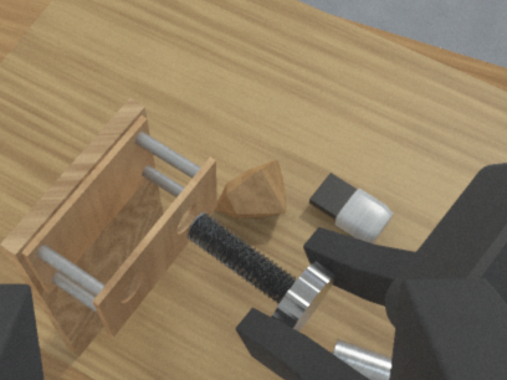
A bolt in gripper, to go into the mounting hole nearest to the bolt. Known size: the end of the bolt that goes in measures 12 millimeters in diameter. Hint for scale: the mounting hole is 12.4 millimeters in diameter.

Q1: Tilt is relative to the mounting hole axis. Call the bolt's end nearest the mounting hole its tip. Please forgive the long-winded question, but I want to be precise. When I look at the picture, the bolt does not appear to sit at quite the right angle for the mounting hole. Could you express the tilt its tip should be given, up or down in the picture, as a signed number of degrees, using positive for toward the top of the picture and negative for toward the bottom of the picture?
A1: -3°
